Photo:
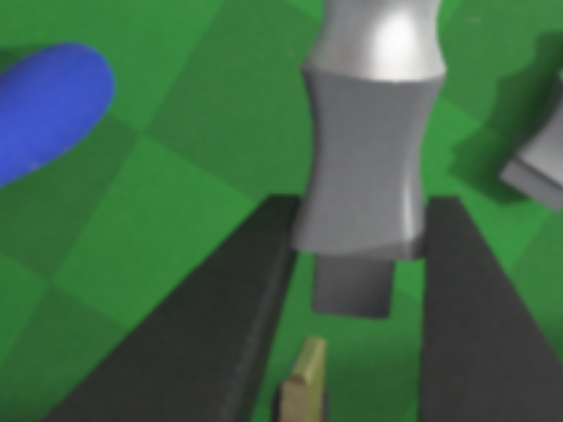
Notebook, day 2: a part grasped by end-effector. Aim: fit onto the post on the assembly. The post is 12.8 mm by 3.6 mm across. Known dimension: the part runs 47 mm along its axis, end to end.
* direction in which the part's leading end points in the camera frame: [-0.09, 0.98, 0.17]
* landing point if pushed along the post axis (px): (348, 359)
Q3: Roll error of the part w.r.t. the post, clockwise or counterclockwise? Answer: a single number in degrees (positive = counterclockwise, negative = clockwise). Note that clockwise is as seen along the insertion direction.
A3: +4.6
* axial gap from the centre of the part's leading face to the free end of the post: 11 mm
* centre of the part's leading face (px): (355, 289)
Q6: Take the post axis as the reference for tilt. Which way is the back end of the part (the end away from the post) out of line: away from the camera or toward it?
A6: Away from the camera
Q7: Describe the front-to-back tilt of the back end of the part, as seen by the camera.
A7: Leaning away from the camera
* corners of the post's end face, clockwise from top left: (308, 336), (319, 338), (304, 375), (291, 373)
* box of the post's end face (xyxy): [291, 336, 319, 375]
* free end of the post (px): (306, 355)
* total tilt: 3.6 degrees
